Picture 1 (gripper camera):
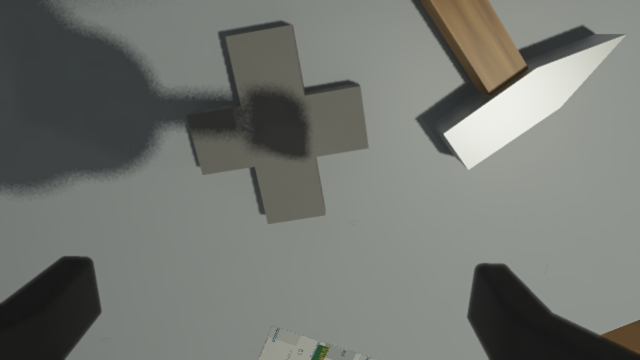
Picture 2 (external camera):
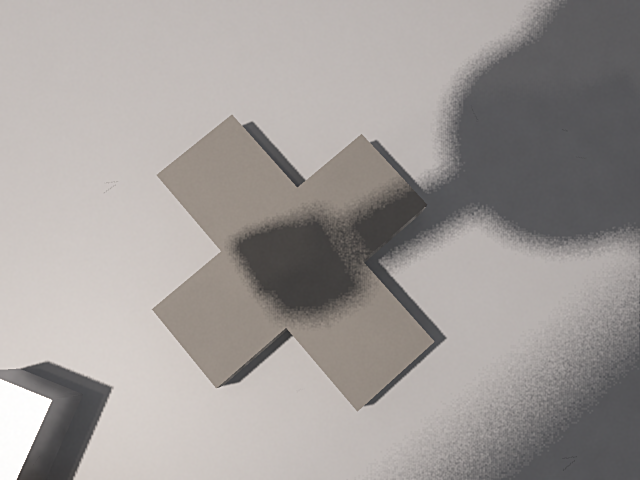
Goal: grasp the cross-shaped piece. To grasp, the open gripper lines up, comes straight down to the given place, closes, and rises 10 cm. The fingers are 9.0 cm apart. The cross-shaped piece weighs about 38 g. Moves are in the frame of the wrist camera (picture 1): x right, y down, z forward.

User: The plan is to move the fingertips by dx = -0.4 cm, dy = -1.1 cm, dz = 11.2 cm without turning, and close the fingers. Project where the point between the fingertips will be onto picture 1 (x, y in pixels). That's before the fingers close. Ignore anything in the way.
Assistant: [295, 210]

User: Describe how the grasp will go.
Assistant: It's held firmly, and lifts cleanly.

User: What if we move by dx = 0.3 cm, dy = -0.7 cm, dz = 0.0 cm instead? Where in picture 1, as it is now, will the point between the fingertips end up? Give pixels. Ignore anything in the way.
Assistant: [297, 260]

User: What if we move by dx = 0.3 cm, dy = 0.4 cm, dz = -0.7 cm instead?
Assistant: [296, 315]

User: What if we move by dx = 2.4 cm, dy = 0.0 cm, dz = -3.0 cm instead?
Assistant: [410, 334]
